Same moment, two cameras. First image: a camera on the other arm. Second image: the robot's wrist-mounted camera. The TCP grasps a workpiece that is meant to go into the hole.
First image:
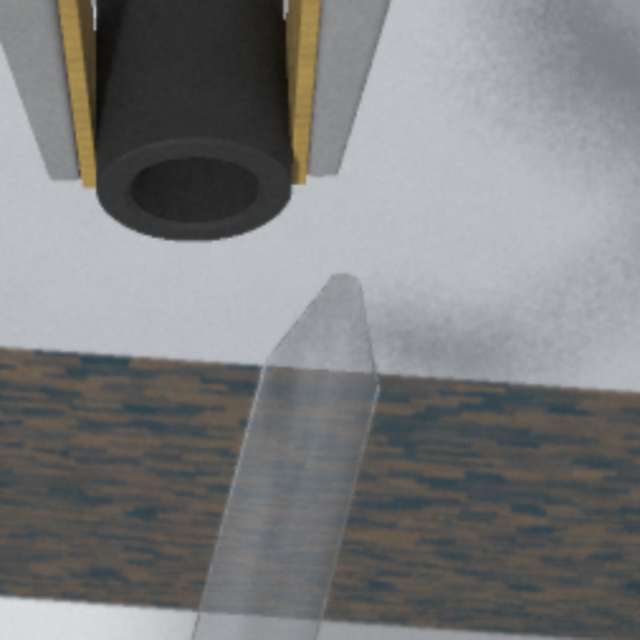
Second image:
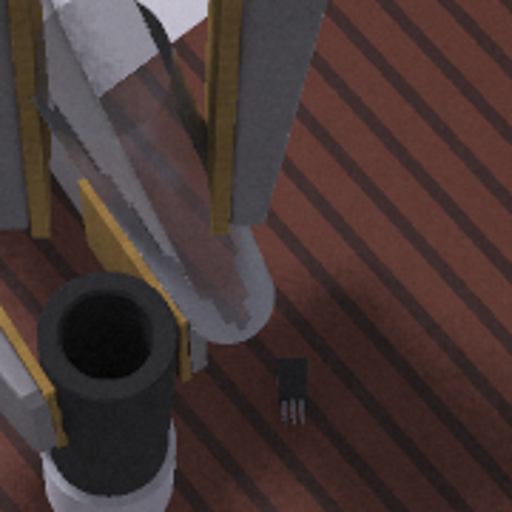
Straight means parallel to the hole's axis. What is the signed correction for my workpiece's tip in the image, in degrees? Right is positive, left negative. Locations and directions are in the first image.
-16.2°

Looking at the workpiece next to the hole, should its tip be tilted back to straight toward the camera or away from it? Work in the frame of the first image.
Its tip should be tilted back away from the camera.

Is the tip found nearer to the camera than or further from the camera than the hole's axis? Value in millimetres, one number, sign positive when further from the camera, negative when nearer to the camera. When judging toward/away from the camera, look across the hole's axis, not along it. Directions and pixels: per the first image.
10.7

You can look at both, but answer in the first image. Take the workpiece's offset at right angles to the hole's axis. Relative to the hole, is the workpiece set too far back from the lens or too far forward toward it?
Too far back from the lens, 10.7 mm.

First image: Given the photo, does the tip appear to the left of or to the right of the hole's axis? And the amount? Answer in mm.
Right, 17.5 mm

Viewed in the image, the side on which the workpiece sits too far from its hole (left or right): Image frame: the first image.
Right

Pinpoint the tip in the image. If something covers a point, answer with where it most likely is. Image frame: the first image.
(346, 279)

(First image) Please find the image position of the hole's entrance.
(194, 195)

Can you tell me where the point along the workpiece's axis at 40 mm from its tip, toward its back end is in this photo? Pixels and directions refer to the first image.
(265, 595)

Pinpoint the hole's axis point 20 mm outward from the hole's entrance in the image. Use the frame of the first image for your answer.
(198, 356)

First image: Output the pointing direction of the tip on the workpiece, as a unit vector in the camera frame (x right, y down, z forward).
[0.25, -0.95, 0.18]

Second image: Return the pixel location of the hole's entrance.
(107, 334)

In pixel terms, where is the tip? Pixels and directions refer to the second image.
(238, 316)

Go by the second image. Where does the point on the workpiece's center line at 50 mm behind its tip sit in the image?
(187, 225)

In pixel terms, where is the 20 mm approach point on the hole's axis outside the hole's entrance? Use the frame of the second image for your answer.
(106, 278)

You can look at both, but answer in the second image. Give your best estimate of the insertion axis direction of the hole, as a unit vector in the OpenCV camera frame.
[-0.05, 0.24, 0.97]

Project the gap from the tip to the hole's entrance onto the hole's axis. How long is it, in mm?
6.1 mm

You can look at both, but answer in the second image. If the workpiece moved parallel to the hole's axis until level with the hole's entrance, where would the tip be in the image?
(235, 332)

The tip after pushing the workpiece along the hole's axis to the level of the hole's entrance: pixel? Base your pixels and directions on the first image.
(344, 234)
